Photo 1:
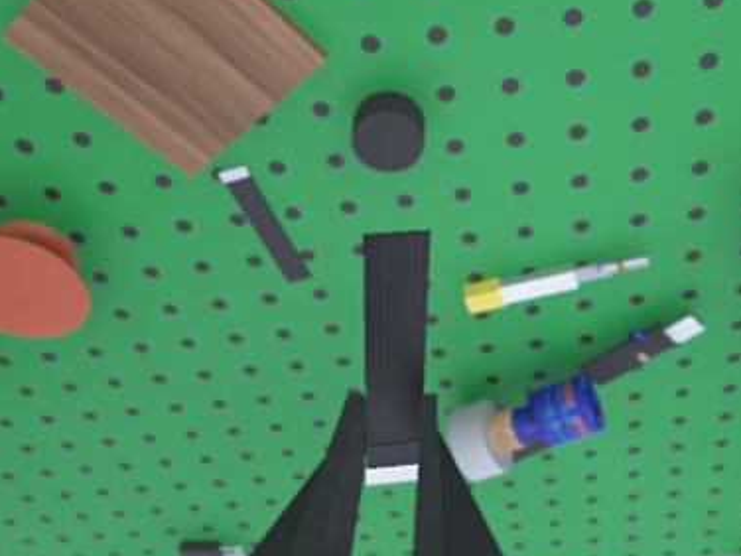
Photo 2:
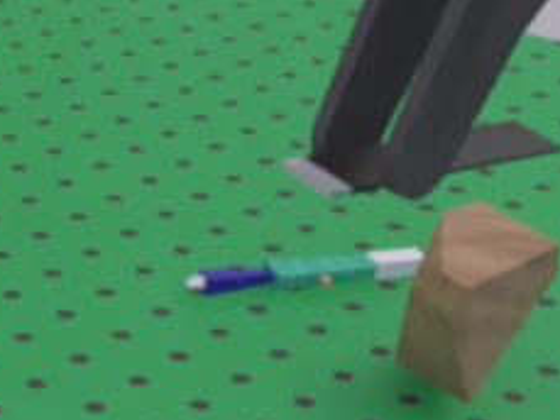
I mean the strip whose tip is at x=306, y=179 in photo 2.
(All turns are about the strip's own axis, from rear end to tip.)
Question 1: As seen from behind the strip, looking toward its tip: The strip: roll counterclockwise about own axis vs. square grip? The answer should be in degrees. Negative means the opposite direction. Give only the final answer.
9
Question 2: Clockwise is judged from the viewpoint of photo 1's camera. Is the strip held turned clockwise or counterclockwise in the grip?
counterclockwise
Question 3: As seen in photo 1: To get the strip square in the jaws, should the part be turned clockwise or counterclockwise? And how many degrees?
clockwise, 9°
